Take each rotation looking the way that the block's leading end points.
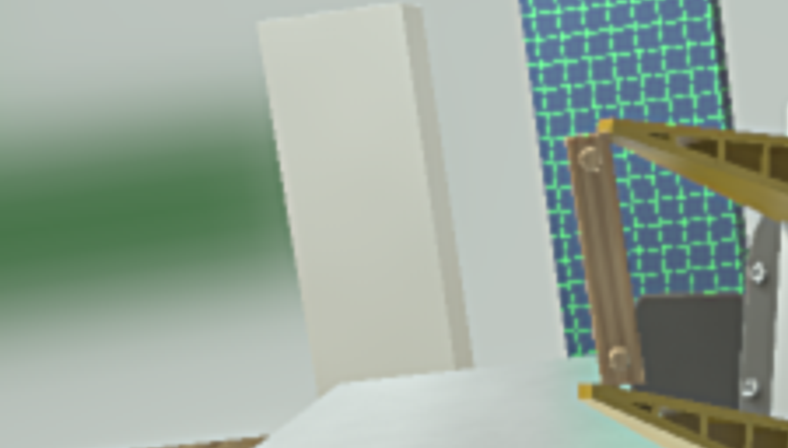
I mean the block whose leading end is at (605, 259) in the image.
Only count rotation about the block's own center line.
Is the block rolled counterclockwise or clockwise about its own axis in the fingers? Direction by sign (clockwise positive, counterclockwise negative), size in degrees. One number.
13

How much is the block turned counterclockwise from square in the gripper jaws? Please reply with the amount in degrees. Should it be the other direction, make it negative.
-13
